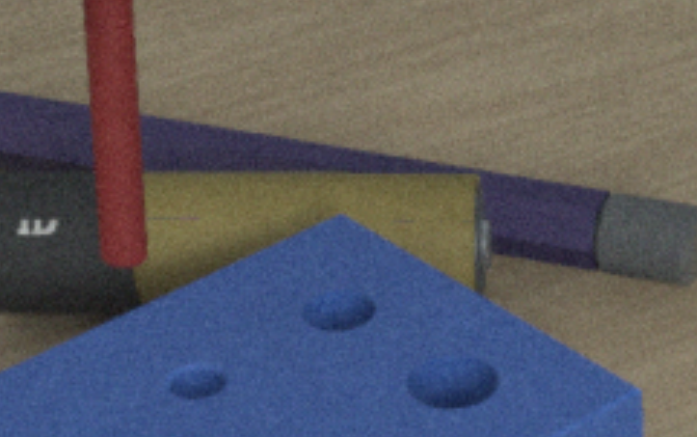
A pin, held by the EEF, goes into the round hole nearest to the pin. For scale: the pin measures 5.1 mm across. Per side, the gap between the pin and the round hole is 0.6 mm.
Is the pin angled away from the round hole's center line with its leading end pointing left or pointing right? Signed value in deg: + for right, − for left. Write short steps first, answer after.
Leading end at [124, 262]
20 mm back along its center line: [112, 76]
If it were straight, that would be at [91, 92]
The difference has a component of 23.2 px right
At about 9.74 px/mm, that's 23.2 / 9.74 = 2.4 mm
Its rear end leans asin(2.4 / 20) = 7° that way, so its leading end points left
=> -7

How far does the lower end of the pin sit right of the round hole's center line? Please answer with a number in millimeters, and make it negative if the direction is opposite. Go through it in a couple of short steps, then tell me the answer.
Leading end at [124, 262], round hole at [196, 380]
Gap along the axis ≈ 14.0 mm
Pushed straight in, it lands at [145, 370]
Its miss has a component of 48.5 px left
Scale that way ≈ 8.89 px/mm
Offset = 48.5 / 8.89 = 5.5 mm
=> -5.5

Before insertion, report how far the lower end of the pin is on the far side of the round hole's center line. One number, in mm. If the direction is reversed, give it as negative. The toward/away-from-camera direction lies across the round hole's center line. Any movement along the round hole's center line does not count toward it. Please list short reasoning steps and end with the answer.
Leading end at [124, 262], round hole at [196, 380]
Gap along the axis ≈ 14.0 mm
Pushed straight in, it lands at [145, 370]
Its miss has a component of 17.6 px farther from the camera
Scale that way ≈ 4.92 px/mm
Offset = 17.6 / 4.92 = 3.6 mm
=> 3.6

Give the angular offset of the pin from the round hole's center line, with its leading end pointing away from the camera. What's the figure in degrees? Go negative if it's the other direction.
-13

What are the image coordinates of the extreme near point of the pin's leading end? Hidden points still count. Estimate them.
[126, 268]

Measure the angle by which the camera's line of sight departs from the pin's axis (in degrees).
73

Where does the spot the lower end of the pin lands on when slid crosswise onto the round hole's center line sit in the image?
[178, 273]
